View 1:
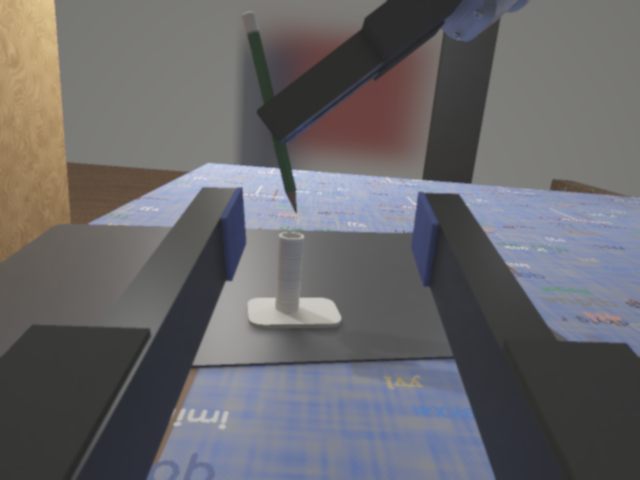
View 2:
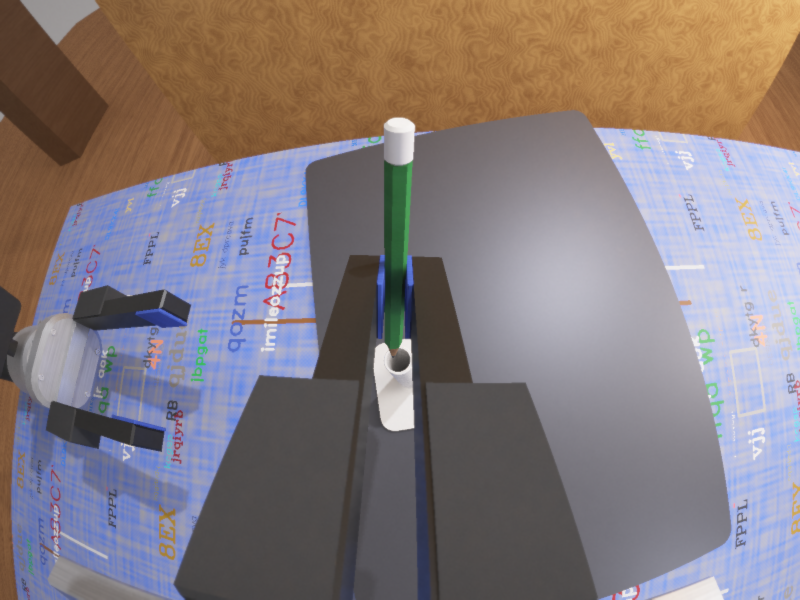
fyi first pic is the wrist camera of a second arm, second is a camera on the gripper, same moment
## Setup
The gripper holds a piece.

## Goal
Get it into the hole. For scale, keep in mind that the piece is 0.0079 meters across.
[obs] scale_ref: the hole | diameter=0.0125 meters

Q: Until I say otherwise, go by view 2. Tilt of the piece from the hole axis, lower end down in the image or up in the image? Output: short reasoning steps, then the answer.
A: Lower end at (393, 357)
50 mm back along its center line: (395, 288)
If it were straight, that would be at (369, 325)
The difference has a component of 38.9 px up in the image
At about 2.61 px/mm, that's 38.9 / 2.61 = 14.9 mm
Its top leans asin(14.9 / 50) = 17° that way, so its lower end points down in the image
So: Down
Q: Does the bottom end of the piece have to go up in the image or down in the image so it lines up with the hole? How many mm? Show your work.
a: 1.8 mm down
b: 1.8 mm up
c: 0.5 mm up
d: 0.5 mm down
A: Lower end at (393, 357), hole at (398, 360)
Gap along the axis ≈ 13.9 mm
Pushed straight in, it lands at (397, 363)
Its miss has a component of 3.4 px down in the image
Scale that way ≈ 1.93 px/mm
Offset = 3.4 / 1.93 = 1.8 mm
So: b
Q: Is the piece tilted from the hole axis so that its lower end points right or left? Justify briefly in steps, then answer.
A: Lower end at (393, 357)
50 mm back along its center line: (395, 288)
If it were straight, that would be at (369, 325)
The difference has a component of 23.4 px right
At about 2.74 px/mm, that's 23.4 / 2.74 = 8.5 mm
Its top leans asin(8.5 / 50) = 10° that way, so its lower end points left
So: Left
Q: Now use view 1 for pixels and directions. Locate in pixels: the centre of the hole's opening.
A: (291, 235)
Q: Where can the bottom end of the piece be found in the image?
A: (296, 213)
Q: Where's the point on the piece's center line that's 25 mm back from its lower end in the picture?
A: (286, 172)
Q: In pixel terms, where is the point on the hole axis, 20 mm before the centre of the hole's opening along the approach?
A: (293, 203)
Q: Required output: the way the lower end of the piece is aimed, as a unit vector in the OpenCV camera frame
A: [0.23, 0.97, 0.11]
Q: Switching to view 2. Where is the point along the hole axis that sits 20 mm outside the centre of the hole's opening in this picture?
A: (391, 350)
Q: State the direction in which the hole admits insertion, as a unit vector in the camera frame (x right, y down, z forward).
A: [0.17, 0.36, 0.92]
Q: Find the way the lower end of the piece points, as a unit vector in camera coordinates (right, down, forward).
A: [0.00, 0.63, 0.78]
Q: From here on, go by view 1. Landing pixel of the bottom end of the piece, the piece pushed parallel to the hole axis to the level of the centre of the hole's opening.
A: (294, 235)
